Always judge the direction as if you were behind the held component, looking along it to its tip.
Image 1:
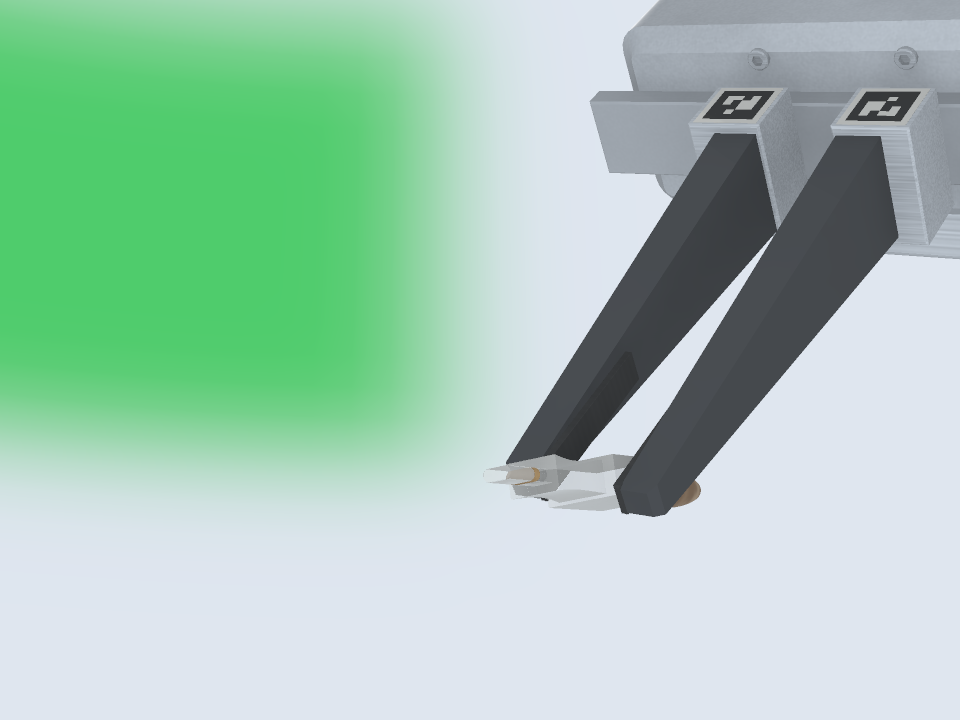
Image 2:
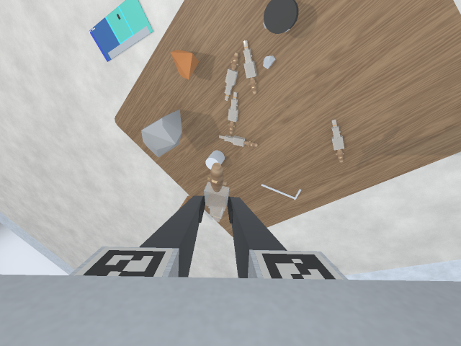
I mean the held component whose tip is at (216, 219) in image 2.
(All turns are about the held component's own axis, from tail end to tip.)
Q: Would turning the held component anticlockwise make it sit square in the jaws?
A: Yes
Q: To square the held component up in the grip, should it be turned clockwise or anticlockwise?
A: Anticlockwise
